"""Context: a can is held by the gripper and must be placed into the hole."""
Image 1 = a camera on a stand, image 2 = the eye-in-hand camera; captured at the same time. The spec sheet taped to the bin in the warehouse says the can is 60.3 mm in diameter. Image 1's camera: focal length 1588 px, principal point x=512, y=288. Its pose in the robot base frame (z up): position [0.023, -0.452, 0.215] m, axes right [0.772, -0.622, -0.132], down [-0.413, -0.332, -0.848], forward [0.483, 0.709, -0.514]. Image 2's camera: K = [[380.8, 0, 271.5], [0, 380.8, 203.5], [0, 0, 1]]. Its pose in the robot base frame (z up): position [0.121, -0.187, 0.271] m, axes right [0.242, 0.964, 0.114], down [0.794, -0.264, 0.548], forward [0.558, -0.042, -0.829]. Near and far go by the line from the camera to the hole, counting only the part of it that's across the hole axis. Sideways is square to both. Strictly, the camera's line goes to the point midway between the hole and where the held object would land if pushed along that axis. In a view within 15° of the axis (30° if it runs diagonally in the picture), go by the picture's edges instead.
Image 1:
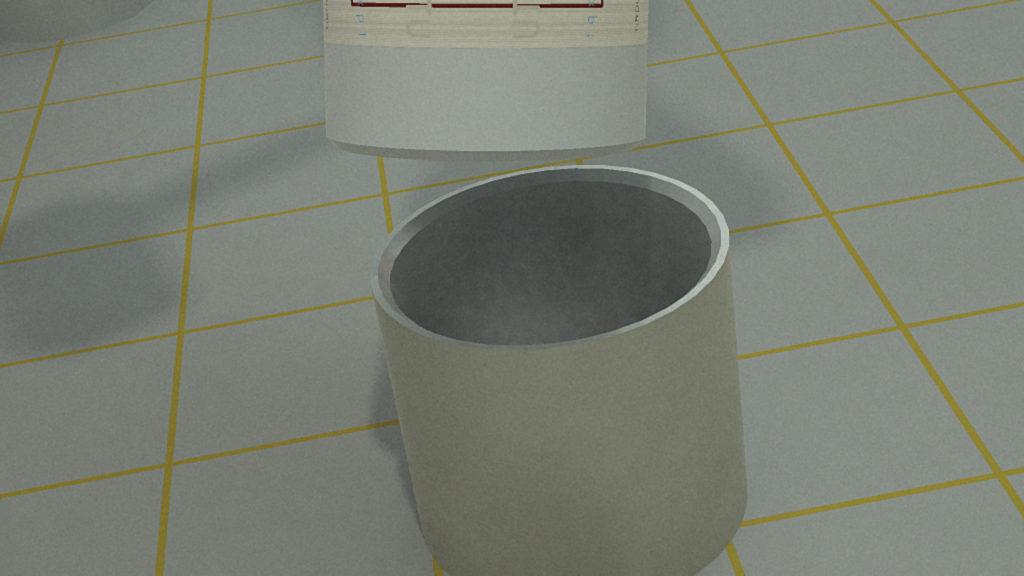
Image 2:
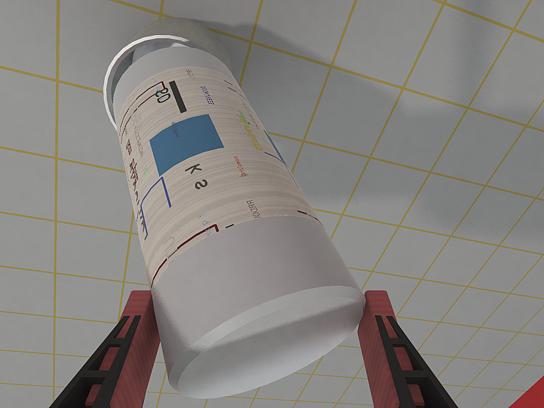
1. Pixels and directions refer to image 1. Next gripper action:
Swing the can's back end 9 deg left and 20 deg closer to the camera, pivoting on its leading end. Move the can 9 mm right and 4 mm closer to the camera. Then guide it straight in.
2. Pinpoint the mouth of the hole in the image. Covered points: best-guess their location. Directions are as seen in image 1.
x=548, y=248
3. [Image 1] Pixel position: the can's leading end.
x=485, y=144
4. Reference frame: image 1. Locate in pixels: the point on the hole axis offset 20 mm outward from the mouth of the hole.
x=535, y=157
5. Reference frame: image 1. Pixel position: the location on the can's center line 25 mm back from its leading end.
x=485, y=10
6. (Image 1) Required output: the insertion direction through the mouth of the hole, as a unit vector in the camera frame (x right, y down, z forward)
[0.13, 0.85, 0.51]
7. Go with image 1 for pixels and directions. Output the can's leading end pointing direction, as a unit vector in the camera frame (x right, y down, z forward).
[0.00, 0.98, 0.19]
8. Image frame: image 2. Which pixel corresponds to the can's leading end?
x=178, y=104
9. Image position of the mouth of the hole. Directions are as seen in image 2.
x=171, y=103
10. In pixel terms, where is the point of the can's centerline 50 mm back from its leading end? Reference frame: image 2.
x=205, y=171
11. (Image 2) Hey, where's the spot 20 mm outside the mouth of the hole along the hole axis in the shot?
x=167, y=116
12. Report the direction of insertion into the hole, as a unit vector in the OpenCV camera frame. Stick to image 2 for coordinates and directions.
[-0.11, -0.55, 0.83]
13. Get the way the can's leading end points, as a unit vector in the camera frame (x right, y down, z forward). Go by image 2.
[-0.37, -0.71, 0.60]
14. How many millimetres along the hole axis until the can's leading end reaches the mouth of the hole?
22 mm
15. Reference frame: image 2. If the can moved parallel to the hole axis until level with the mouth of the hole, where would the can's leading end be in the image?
x=182, y=90
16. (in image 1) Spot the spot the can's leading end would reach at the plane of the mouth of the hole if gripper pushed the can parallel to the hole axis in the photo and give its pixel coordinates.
x=501, y=246
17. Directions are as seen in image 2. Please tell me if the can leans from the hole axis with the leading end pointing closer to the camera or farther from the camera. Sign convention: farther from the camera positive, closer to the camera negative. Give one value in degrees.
-8
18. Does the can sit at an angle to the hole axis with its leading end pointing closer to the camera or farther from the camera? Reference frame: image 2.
closer
